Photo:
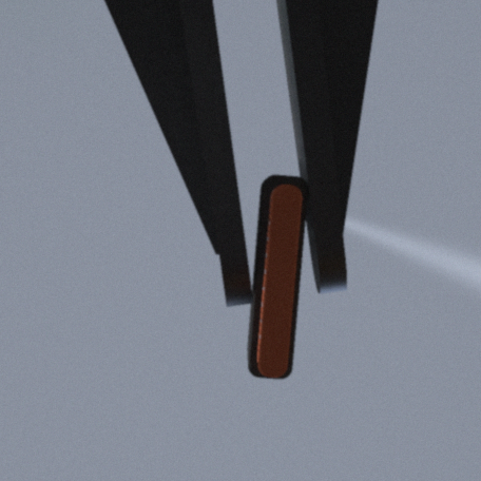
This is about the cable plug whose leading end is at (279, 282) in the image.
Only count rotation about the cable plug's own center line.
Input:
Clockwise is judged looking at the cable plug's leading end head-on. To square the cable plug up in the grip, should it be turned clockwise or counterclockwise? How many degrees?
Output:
Counterclockwise, 12°

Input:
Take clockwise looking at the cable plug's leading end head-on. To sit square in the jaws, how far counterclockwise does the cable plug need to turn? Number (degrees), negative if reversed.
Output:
12

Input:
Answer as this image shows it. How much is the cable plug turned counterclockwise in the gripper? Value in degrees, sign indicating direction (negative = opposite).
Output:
-12

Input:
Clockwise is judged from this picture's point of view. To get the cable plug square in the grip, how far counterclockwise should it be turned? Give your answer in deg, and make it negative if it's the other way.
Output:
12
